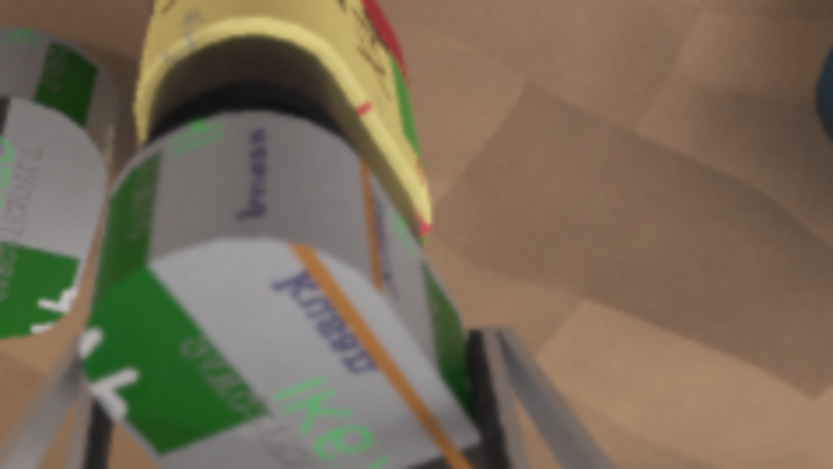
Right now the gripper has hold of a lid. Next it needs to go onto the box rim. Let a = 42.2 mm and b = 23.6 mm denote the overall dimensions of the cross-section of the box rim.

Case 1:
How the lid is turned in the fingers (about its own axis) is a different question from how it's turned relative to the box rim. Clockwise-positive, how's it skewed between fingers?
-28.3°
